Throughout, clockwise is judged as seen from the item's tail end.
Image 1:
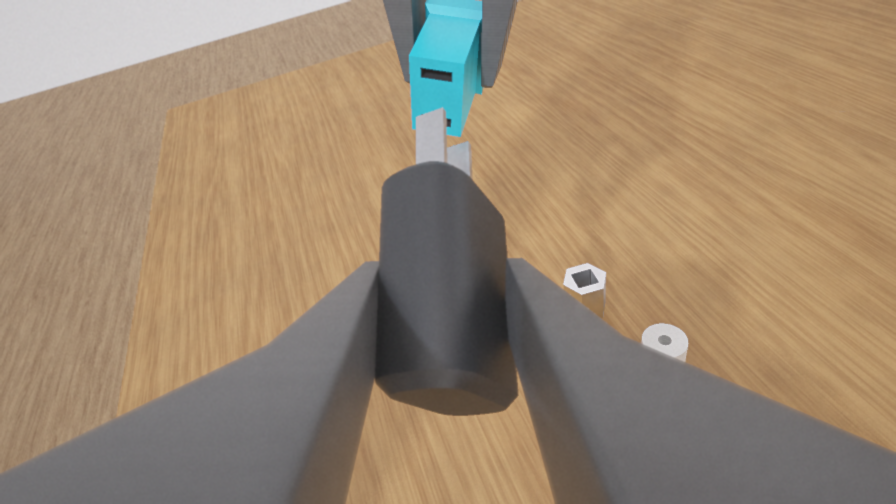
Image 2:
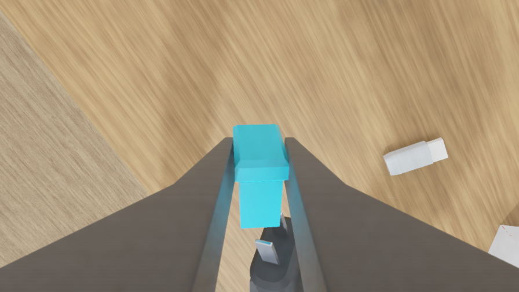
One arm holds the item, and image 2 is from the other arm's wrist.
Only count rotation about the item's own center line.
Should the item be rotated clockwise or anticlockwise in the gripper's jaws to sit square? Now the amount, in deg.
26 degrees clockwise
